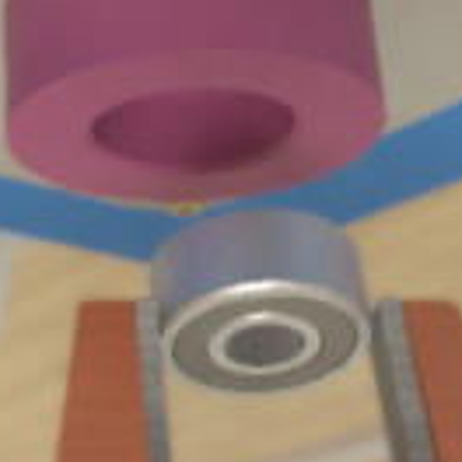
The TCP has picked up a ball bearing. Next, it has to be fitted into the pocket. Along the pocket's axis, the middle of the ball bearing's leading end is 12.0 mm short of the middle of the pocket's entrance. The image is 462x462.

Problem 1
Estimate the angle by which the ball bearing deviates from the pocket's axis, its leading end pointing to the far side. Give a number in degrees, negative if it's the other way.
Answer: 15
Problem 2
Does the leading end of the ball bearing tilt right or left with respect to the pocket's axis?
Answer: left
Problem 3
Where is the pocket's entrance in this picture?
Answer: (192, 134)
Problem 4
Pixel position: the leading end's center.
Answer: (253, 270)
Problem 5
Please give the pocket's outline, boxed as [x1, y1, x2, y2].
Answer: [92, 91, 294, 172]
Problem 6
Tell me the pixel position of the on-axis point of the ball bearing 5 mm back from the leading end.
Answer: (261, 324)
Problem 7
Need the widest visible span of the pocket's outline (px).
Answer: 203 px
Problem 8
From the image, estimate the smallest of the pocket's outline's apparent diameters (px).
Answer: 80 px
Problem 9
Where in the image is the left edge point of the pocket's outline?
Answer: (92, 141)
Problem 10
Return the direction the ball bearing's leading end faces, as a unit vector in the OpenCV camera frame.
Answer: [0.00, -0.73, 0.68]
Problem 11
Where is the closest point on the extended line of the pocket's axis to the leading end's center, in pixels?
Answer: (202, 271)
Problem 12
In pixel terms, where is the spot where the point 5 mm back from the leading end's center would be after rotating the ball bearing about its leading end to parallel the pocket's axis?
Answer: (258, 331)
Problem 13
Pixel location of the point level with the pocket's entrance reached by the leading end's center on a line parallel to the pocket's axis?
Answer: (241, 134)
